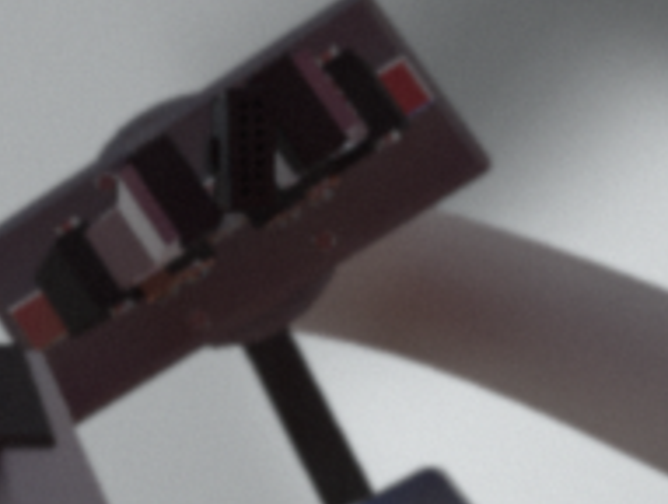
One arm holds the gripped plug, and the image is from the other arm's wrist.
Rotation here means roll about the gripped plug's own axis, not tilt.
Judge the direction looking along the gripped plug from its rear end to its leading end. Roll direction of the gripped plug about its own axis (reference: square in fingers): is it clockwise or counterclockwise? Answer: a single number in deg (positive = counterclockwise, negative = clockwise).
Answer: 31
